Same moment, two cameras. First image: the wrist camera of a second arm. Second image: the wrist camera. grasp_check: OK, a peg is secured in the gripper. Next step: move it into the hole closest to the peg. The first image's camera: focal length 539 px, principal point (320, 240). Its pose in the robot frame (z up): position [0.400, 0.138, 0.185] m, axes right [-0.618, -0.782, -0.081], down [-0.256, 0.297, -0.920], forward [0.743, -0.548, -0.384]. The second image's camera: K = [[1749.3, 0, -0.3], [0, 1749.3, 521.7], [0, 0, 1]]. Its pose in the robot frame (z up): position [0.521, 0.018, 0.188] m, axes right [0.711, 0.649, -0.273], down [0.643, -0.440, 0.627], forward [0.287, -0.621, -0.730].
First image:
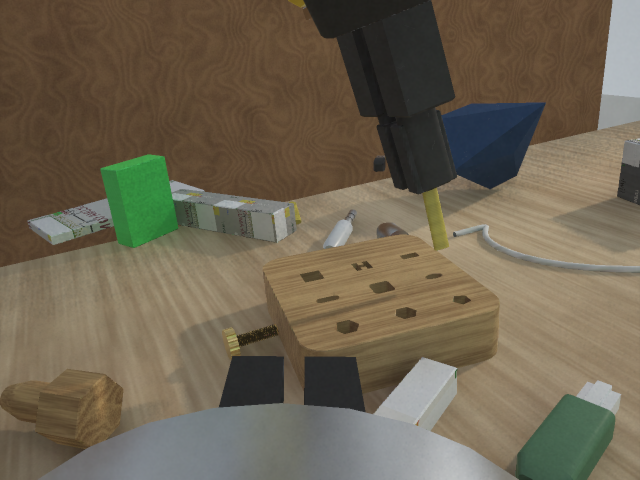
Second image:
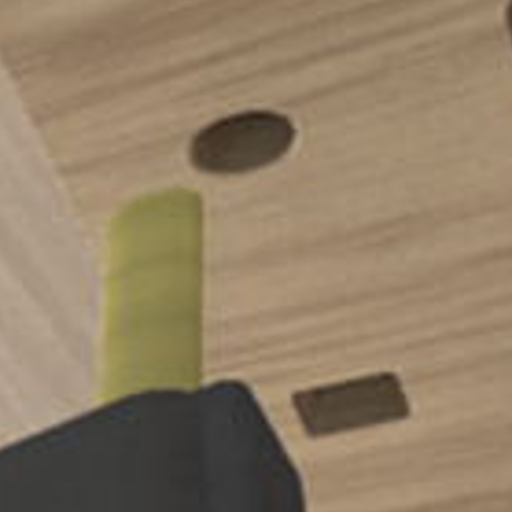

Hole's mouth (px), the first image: (433, 275)
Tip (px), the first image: (441, 248)
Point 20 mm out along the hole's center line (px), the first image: (433, 237)
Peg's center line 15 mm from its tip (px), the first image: (435, 217)
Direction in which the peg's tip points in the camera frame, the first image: [0.24, 0.96, 0.14]
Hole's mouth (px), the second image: (242, 144)
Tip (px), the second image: (153, 211)
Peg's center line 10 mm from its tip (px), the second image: (151, 313)
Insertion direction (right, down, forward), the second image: [0.27, -0.63, 0.73]
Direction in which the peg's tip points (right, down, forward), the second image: [0.07, -0.80, 0.60]
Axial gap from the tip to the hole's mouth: 15.2 mm
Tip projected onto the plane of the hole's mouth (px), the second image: (194, 114)
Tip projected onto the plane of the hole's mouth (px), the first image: (441, 277)
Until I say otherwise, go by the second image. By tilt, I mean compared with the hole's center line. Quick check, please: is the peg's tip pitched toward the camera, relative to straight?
Yes
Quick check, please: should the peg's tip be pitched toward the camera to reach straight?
No
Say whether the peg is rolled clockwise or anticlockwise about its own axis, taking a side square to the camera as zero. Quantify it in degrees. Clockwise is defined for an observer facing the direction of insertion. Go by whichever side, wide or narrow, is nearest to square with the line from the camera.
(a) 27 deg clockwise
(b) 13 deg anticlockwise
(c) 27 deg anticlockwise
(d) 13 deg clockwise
c
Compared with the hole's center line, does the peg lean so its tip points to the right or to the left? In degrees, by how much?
Left, 14 deg
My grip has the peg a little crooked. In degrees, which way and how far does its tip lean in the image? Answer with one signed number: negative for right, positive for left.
14°
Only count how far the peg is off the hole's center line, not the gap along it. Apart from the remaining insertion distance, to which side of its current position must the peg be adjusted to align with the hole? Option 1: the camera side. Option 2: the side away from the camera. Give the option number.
2
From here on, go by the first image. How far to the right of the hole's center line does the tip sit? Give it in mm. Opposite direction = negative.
4.0
